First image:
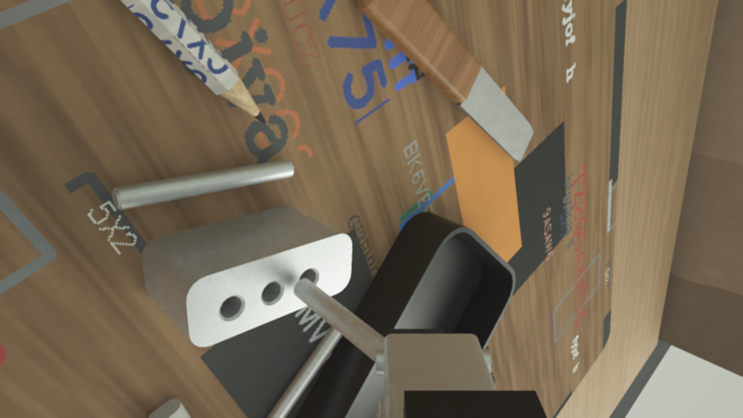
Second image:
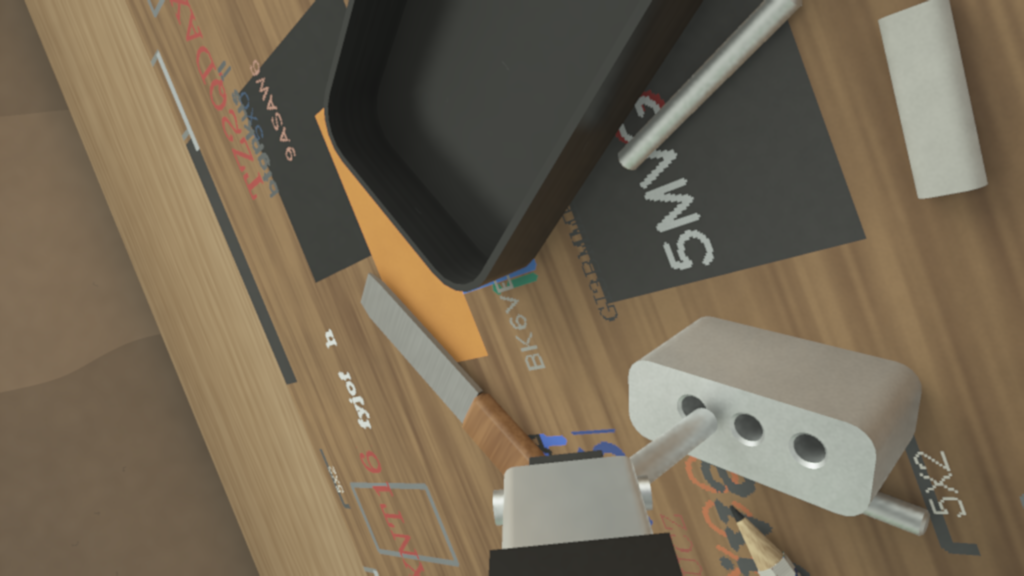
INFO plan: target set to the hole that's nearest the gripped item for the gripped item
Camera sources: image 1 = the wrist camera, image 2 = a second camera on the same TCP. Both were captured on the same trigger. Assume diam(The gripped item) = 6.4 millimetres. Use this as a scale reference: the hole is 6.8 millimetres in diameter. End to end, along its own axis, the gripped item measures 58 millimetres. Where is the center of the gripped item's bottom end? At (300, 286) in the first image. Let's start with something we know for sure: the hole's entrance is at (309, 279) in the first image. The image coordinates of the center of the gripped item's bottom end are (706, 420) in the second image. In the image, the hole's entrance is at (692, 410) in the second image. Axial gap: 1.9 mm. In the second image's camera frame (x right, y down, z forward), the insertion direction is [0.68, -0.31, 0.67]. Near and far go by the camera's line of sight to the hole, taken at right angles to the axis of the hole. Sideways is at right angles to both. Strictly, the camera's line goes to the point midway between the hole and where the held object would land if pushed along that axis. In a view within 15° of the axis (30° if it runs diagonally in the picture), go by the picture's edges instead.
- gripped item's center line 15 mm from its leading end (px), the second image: (672, 446)
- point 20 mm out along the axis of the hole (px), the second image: (645, 450)

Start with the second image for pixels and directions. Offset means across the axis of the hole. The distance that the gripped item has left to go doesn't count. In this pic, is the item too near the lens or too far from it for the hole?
Too near

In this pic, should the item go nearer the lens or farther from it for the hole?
Farther
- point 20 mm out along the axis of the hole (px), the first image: (349, 306)
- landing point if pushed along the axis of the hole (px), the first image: (297, 284)
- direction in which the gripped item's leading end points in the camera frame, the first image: [-0.68, -0.37, 0.64]
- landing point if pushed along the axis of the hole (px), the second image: (710, 416)

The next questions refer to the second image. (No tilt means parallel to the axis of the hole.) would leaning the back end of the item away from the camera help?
yes

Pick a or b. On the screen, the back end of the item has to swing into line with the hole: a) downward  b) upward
a
